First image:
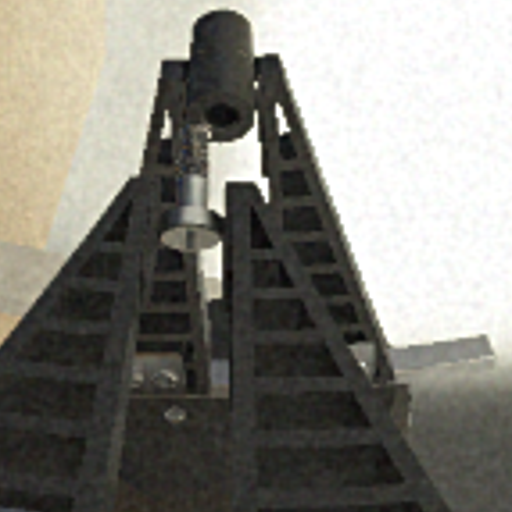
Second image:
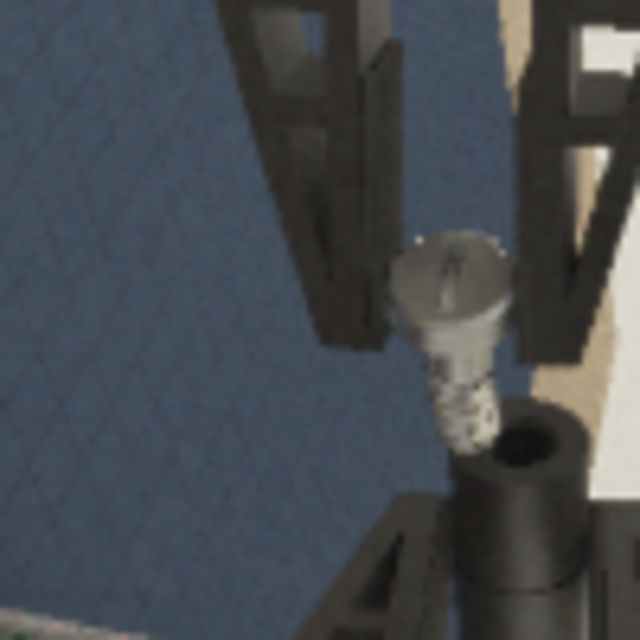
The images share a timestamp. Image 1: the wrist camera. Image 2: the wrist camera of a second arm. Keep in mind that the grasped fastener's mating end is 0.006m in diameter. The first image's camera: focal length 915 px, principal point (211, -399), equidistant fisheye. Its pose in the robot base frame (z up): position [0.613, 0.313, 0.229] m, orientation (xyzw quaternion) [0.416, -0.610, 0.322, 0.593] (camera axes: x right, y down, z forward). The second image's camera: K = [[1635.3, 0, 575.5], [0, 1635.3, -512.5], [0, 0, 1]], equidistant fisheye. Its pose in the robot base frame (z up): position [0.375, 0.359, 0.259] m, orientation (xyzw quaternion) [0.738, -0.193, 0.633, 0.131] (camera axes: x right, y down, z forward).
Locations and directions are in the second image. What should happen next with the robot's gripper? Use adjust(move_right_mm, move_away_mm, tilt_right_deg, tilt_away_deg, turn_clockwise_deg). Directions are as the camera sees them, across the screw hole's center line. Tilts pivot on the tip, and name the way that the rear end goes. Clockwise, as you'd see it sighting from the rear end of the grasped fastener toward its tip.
adjust(4.9, 1.1, 2, 15, 0)
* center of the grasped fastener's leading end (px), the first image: (195, 133)
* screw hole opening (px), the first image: (220, 118)
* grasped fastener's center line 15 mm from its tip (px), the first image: (192, 198)
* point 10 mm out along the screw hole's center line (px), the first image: (219, 152)
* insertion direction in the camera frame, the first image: [0.02, -0.14, 0.99]
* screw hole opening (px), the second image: (519, 440)
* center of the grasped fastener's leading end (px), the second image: (466, 428)
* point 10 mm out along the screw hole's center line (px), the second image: (518, 362)
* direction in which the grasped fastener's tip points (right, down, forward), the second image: [0.01, 0.92, 0.40]
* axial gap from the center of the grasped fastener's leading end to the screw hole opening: 2.6 mm
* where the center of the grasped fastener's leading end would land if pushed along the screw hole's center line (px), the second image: (467, 448)
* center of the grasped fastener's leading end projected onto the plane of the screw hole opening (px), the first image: (195, 124)
